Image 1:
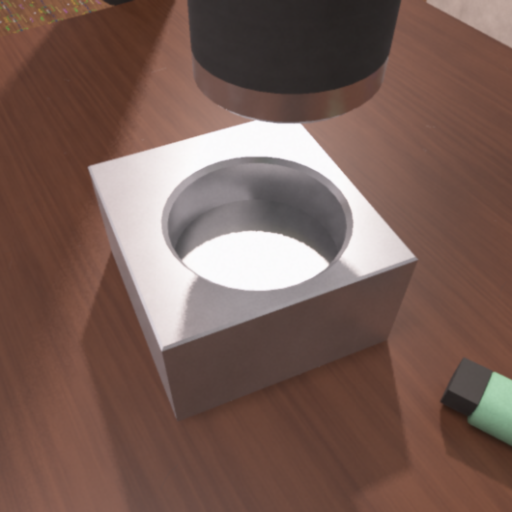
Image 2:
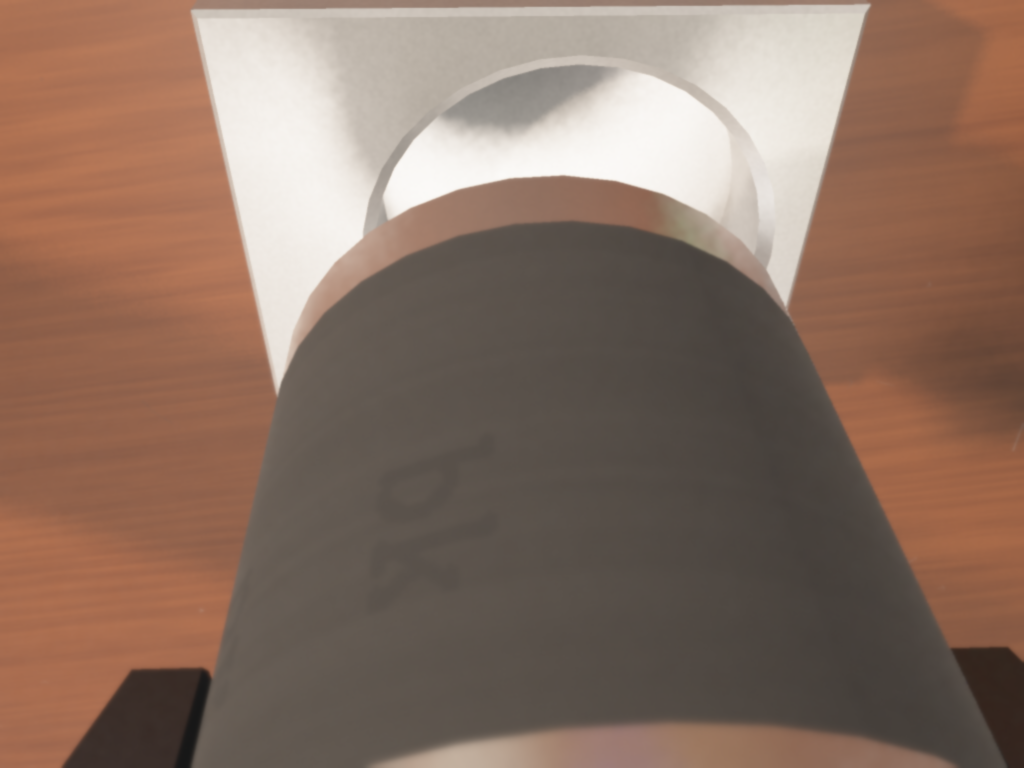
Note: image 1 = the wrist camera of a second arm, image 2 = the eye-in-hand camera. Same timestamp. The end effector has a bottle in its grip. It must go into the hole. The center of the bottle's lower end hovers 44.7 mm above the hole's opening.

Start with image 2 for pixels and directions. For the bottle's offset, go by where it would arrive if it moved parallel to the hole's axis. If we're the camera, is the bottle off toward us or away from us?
toward us
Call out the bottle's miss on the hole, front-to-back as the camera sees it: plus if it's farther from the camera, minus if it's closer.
-13.8 mm
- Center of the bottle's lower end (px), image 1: [286, 72]
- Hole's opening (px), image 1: [256, 215]
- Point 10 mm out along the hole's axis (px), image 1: [257, 193]
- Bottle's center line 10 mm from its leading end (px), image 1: [289, 38]
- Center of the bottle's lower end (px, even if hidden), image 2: [538, 388]
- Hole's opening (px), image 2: [568, 259]
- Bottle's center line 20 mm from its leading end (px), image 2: [554, 531]
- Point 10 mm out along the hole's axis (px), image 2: [575, 296]
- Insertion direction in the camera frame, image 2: [-0.04, -0.66, 0.75]
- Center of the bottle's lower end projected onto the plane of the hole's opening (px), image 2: [517, 189]
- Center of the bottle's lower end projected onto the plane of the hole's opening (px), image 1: [278, 190]
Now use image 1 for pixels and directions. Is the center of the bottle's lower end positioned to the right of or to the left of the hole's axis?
Right
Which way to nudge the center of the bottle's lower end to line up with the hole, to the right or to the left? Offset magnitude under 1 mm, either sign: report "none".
Left
